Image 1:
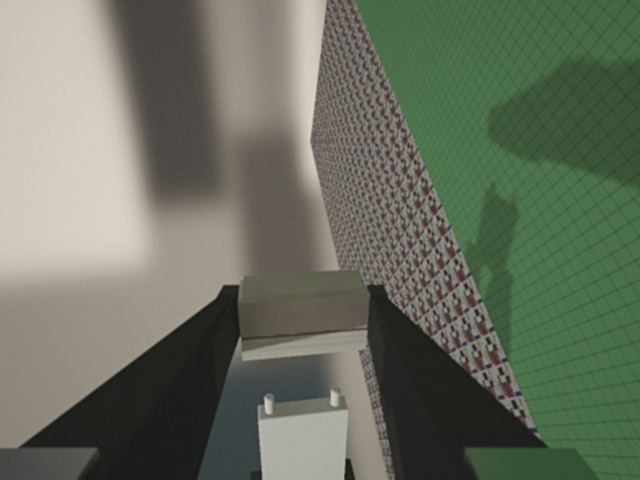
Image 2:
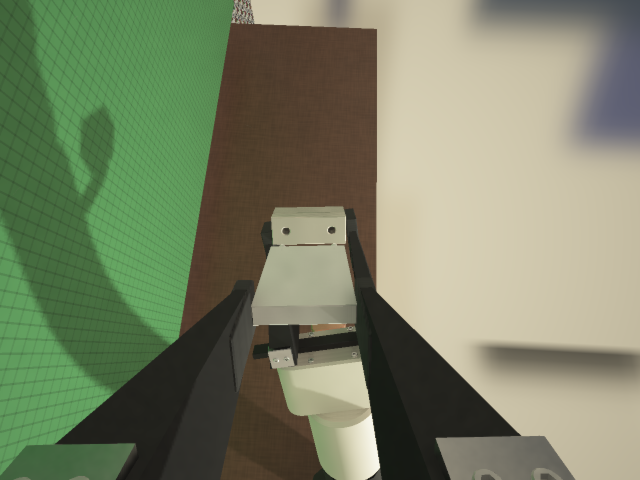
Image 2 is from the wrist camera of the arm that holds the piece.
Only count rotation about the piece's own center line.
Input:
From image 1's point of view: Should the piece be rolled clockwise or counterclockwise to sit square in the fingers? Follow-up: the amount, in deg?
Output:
0°
